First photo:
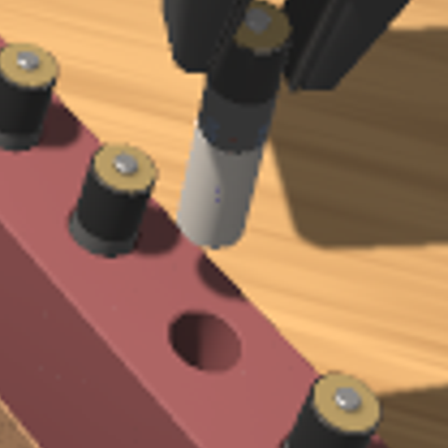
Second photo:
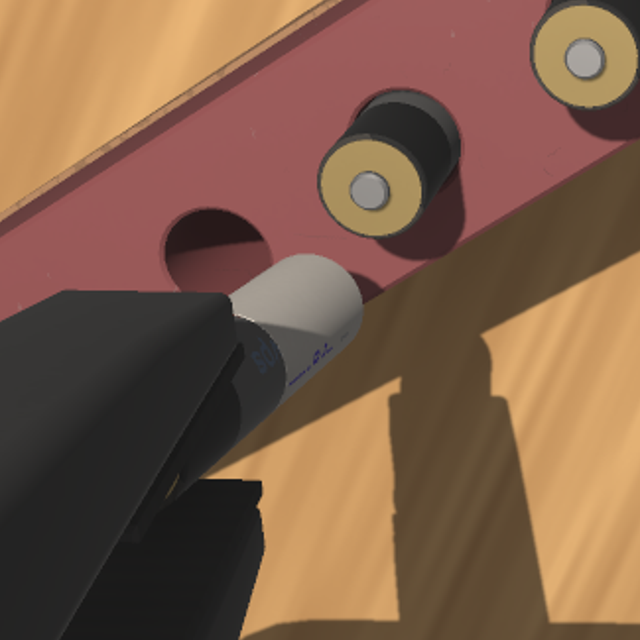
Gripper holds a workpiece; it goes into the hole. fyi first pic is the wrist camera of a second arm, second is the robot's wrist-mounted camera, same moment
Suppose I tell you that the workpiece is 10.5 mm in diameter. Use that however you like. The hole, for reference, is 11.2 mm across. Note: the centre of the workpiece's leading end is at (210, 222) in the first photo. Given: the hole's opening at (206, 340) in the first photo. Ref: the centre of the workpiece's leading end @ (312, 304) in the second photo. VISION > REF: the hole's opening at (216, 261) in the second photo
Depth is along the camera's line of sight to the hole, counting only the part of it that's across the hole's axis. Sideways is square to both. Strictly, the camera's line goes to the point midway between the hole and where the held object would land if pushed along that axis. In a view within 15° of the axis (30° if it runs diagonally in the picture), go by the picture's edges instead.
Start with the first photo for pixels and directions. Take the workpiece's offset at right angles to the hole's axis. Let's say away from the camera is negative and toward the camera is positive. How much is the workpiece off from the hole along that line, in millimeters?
-11.8 mm
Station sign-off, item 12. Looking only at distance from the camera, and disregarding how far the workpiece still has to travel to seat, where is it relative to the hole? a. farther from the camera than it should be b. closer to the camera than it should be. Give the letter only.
a
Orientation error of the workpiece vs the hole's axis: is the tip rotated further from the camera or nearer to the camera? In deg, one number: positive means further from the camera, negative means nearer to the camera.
6
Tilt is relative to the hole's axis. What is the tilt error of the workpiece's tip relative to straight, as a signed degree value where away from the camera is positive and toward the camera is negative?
+6°
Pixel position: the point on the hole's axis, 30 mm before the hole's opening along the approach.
(260, 206)
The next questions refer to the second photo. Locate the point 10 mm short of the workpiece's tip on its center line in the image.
(276, 332)
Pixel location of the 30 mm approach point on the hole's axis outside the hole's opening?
(107, 380)
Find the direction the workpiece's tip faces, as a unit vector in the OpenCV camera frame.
[0.07, -0.26, 0.96]
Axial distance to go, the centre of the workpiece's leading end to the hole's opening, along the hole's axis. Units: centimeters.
1.13 cm
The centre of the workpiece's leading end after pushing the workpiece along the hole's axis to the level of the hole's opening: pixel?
(341, 264)
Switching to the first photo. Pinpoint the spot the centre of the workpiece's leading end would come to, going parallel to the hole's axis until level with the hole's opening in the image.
(192, 271)
